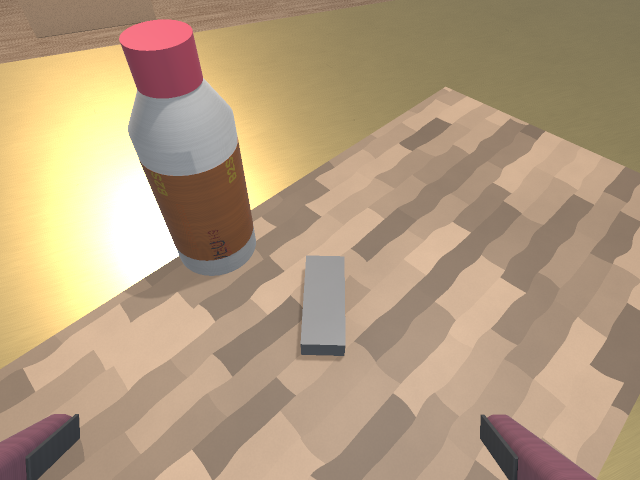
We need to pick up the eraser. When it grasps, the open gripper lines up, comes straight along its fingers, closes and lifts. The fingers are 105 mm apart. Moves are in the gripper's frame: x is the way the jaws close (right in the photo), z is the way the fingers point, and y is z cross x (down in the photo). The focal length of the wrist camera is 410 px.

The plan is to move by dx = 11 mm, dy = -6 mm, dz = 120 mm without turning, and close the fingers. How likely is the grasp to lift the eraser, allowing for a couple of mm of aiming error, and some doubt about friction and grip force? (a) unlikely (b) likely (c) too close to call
b

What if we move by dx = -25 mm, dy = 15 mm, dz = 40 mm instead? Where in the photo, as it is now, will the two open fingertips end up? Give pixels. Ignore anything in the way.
(76, 407) and (367, 407)

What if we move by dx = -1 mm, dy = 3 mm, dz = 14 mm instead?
(103, 409) and (457, 409)
